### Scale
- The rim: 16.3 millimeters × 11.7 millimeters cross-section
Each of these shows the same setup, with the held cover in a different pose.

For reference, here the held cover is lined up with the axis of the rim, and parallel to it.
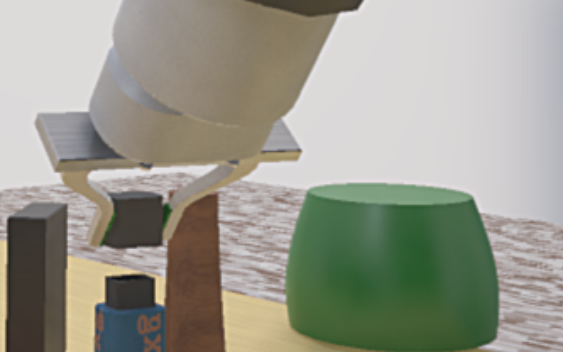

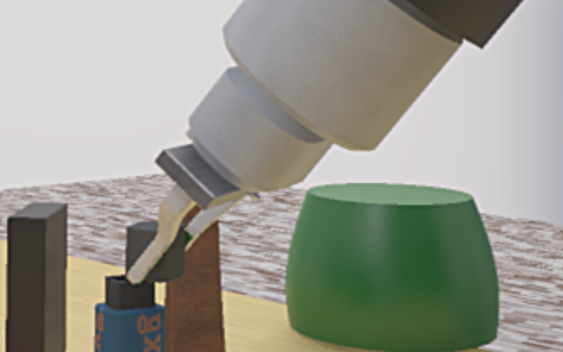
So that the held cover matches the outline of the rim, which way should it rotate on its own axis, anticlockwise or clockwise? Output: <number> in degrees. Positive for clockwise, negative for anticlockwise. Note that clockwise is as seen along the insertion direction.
38
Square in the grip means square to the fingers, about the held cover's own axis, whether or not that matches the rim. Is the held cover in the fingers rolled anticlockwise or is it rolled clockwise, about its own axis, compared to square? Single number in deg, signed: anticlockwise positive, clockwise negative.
0
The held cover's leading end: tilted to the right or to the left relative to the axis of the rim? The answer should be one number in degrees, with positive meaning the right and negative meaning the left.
0
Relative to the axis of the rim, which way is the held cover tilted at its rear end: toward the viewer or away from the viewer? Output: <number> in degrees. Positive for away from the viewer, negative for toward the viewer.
0
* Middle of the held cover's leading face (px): [155, 276]

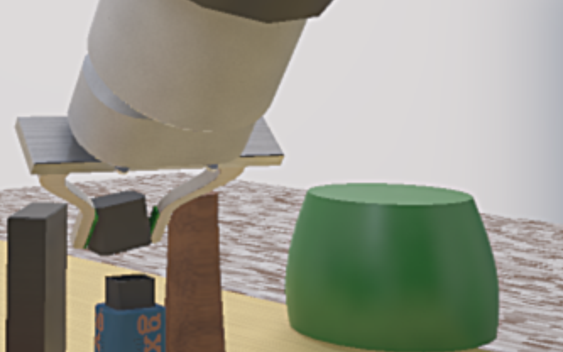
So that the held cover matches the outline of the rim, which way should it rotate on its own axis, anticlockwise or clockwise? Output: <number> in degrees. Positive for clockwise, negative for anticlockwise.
-4
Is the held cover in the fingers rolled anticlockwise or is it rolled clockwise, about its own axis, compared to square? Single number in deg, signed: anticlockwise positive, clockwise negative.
0
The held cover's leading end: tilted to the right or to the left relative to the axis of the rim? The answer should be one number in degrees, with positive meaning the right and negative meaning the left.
8
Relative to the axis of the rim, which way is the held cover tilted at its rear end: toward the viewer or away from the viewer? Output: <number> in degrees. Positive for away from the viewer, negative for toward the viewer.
-5
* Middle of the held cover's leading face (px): [120, 246]

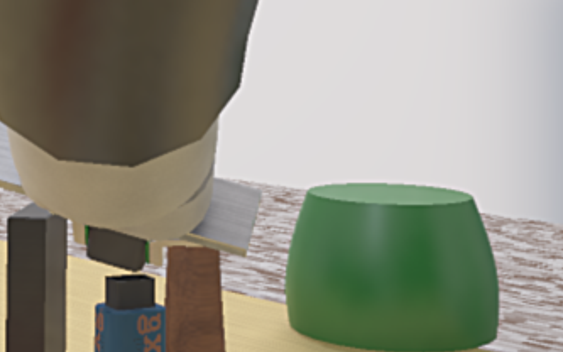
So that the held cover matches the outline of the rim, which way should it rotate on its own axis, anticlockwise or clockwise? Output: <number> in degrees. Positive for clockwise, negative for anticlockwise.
-40
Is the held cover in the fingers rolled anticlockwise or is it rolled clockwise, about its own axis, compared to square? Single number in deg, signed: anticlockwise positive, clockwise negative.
0
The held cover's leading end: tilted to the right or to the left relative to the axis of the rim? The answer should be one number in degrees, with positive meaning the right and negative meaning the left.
-10
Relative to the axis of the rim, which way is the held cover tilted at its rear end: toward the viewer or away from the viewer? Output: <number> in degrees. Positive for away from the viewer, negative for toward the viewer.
-18
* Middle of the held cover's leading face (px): [116, 256]

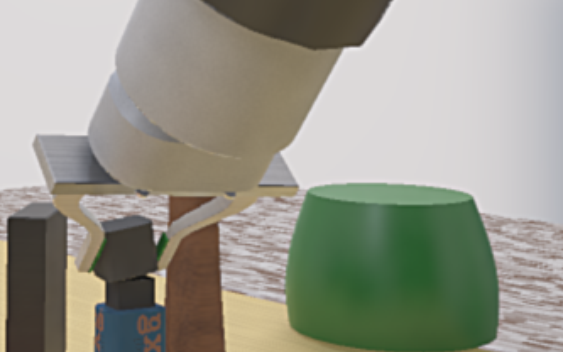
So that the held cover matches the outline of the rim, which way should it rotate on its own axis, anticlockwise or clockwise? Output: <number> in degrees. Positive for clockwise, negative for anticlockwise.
-5
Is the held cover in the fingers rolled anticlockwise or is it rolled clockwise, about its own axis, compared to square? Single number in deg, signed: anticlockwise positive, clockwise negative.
-5
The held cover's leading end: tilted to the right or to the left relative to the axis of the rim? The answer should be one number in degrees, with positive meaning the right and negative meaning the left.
8
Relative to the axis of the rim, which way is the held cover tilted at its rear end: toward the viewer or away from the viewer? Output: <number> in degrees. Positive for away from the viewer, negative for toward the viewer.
-4
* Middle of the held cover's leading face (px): [126, 272]

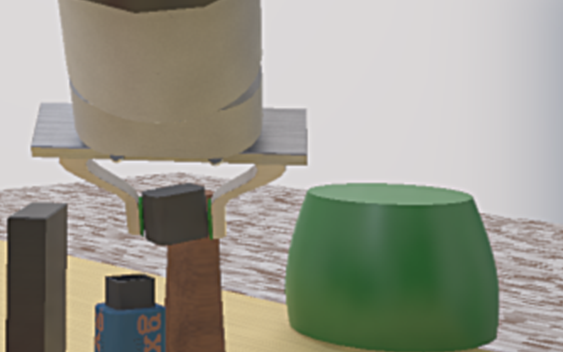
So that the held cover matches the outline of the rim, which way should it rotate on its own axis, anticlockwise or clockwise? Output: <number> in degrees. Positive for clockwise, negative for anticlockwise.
-4
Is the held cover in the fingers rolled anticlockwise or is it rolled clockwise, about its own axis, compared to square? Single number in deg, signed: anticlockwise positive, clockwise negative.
31
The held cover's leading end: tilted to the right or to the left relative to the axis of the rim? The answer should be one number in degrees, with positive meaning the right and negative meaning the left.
7
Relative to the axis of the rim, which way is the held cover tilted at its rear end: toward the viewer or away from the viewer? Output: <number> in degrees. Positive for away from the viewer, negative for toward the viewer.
-3
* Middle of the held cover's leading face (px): [178, 238]

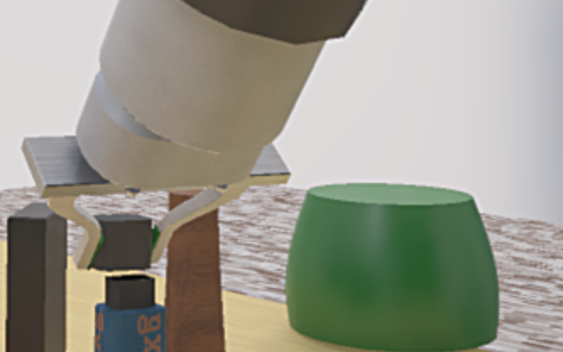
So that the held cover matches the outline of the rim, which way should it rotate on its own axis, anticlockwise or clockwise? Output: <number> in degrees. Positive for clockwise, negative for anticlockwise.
0
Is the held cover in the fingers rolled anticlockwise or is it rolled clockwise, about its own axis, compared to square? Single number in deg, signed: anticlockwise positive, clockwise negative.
0
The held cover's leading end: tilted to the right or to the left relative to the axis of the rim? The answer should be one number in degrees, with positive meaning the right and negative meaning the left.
-1
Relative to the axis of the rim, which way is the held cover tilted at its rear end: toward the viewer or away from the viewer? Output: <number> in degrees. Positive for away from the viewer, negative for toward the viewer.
1
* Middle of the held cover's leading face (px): [118, 267]
